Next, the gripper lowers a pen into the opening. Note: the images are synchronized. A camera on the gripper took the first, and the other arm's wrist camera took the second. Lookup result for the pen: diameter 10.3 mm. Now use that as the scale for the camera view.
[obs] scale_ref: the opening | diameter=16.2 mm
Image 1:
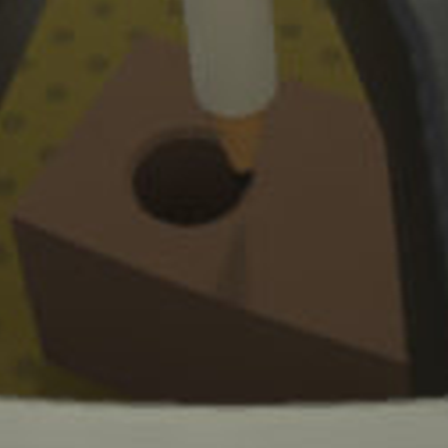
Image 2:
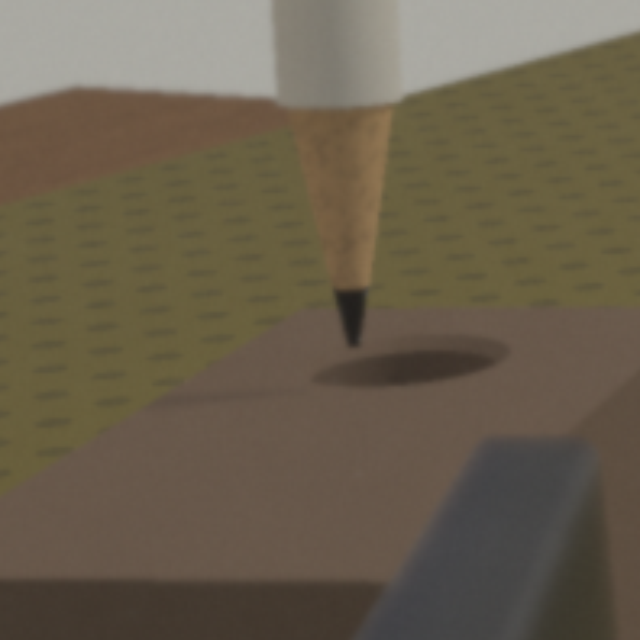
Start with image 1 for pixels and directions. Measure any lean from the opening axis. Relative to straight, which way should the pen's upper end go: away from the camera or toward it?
Its upper end should go toward the camera.
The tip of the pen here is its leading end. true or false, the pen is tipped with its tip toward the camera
true
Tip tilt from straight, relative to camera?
2° toward the camera.
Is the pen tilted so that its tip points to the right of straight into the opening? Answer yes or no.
yes
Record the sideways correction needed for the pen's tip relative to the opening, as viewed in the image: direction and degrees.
Left, 3°
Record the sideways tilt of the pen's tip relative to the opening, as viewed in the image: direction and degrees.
Right, 3°
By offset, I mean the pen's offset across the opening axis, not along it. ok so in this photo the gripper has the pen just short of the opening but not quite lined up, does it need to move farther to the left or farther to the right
farther to the left
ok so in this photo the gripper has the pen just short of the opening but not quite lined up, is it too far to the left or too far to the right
too far to the right
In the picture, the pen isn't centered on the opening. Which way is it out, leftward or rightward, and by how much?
Rightward, 8 mm
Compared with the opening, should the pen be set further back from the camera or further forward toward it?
Further back
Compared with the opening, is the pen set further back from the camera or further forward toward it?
Further forward
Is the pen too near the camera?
Yes
